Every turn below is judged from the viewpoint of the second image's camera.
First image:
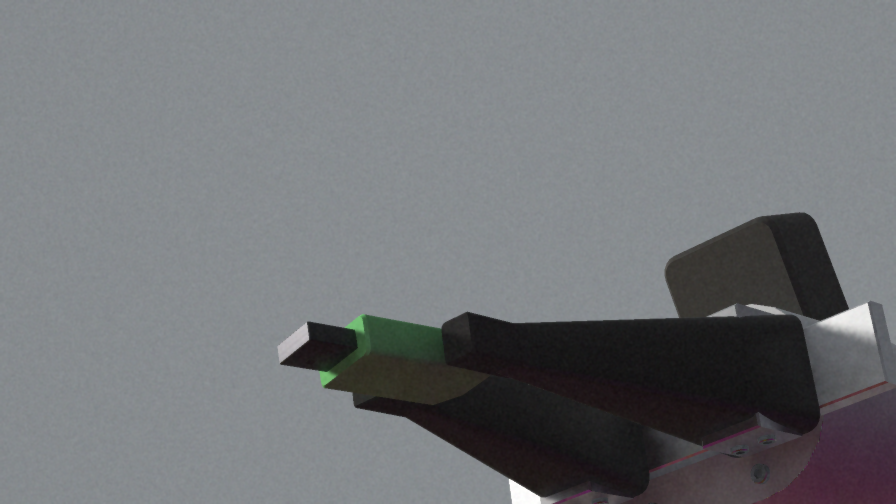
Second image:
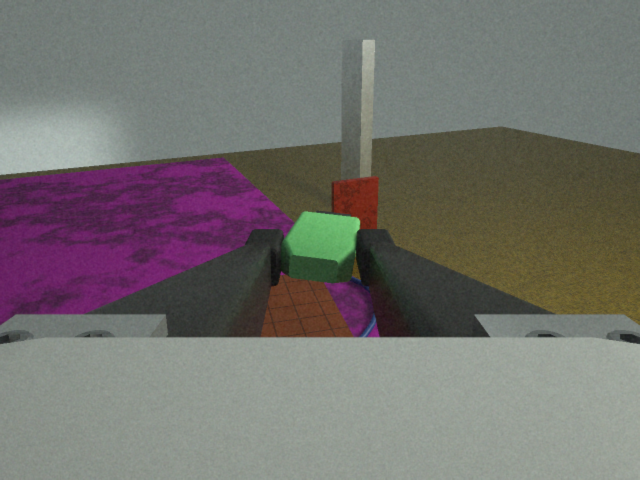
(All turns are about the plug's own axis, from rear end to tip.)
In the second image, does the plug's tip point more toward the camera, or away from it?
away
